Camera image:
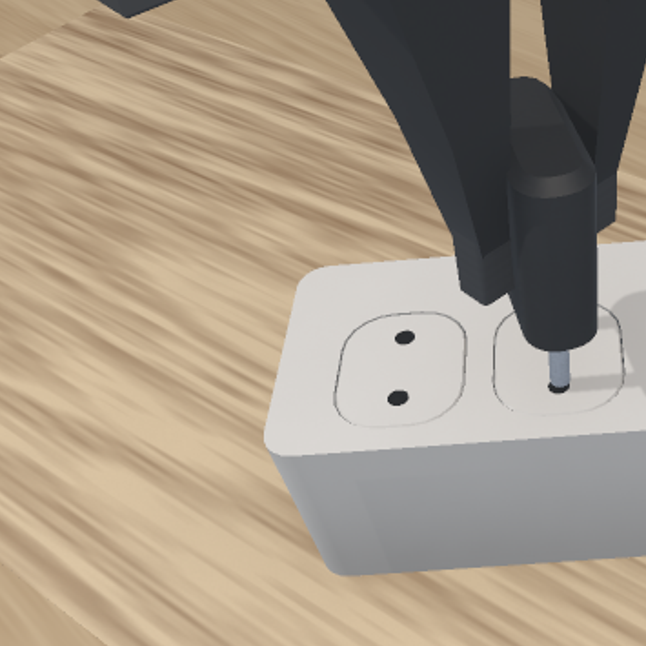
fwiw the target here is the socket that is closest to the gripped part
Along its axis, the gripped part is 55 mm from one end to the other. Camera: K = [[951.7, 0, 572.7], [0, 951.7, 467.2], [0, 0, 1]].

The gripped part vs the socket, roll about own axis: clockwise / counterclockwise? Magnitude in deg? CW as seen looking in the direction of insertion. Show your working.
Across its tip, its midline runs from [539, 353] to [557, 349]
Matched to the socket, that would run from [539, 352] to [558, 351]
So it's rolled about 14° counterclockwise
Answer: 14° counterclockwise

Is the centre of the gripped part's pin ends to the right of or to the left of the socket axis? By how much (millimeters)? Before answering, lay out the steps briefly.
Tip at [548, 351], socket at [557, 355]
Gap along the axis ≈ 1.5 mm
Pushed straight in, it lands at [549, 356]
Its miss has a component of 8.7 px left
Scale that way ≈ 4.5 px/mm
Offset = 8.7 / 4.5 = 1.9 mm
Answer: 1.9 mm left

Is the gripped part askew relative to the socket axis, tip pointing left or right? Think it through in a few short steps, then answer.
Tip at [548, 351]
50 mm back along its center line: [535, 151]
If it were straight, that would be at [522, 151]
The difference has a component of 12.4 px right
At about 5.55 px/mm, that's 12.4 / 5.55 = 2.2 mm
Its back end leans asin(2.2 / 50) = 3° that way, so its tip points left
Answer: Left

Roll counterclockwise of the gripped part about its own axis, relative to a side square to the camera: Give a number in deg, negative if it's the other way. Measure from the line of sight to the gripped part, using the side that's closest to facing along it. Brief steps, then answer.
Across its tip, its midline runs from [539, 353] to [557, 349]
Square to the camera, that would run from [539, 352] to [558, 351]
So it's rolled about 12° counterclockwise
Answer: 12

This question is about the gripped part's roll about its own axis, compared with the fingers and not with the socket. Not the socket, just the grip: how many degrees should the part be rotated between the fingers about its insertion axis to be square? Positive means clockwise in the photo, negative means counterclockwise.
-29°

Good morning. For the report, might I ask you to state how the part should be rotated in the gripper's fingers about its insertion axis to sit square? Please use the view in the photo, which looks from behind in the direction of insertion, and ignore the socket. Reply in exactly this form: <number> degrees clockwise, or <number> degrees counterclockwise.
29 degrees counterclockwise

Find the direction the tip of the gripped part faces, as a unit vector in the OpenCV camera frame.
[0.03, 0.63, 0.78]

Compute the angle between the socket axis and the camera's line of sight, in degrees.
46
